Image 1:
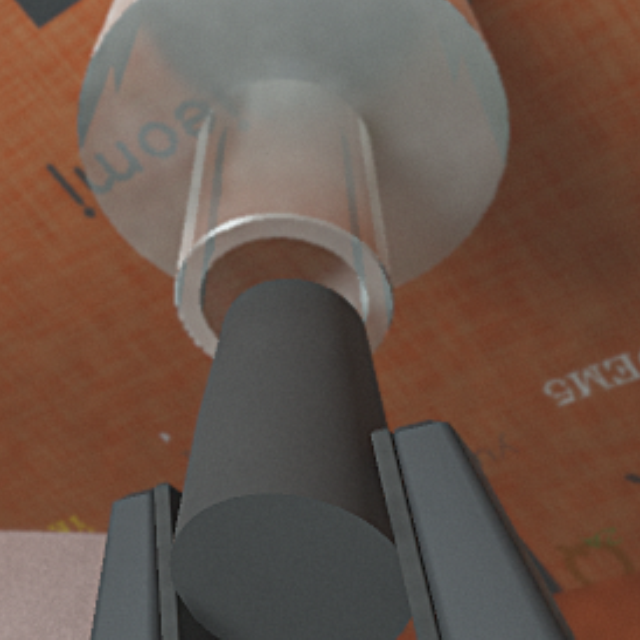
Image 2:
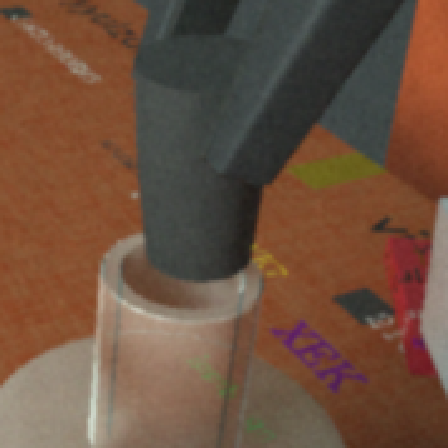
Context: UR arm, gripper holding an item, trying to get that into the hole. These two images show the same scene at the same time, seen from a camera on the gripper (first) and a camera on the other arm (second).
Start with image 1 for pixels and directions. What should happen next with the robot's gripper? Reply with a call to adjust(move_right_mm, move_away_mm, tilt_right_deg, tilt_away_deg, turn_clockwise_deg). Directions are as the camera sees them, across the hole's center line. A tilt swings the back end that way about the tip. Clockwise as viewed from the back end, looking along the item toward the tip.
adjust(-1.5, -2.4, 1, 4, 0)
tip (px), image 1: (293, 337)
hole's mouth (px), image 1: (282, 304)
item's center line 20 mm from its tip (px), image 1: (291, 453)
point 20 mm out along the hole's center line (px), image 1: (281, 420)
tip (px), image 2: (198, 251)
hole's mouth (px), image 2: (182, 272)
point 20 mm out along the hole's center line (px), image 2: (193, 173)
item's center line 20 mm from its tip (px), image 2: (202, 152)
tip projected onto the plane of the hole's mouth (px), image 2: (196, 268)
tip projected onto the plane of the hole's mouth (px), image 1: (293, 318)
